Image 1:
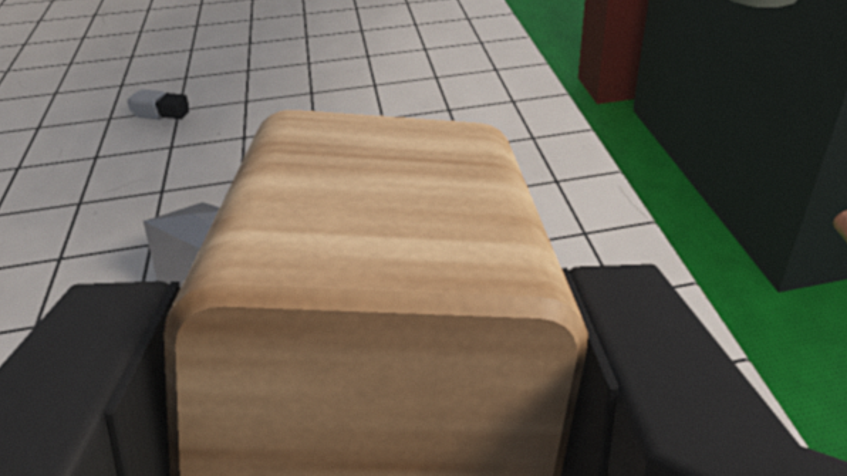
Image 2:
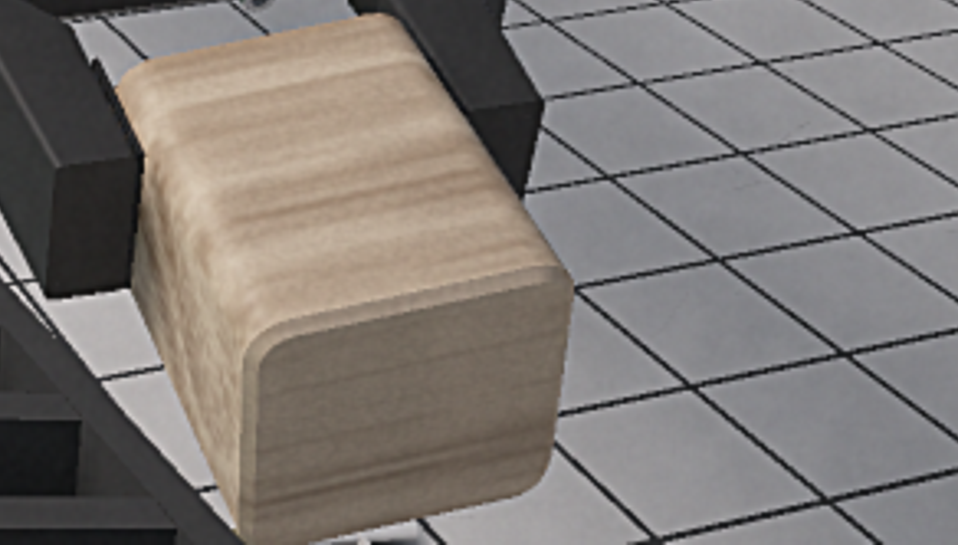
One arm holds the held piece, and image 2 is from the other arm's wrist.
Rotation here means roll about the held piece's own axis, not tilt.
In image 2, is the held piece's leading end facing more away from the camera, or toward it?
Toward
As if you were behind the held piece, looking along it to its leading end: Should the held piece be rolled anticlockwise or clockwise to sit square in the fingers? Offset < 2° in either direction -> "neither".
Anticlockwise
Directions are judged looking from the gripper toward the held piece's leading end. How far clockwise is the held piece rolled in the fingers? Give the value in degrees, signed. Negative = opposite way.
+5
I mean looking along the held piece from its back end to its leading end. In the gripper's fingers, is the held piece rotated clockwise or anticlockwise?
Clockwise
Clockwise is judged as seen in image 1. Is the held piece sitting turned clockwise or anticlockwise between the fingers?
Clockwise
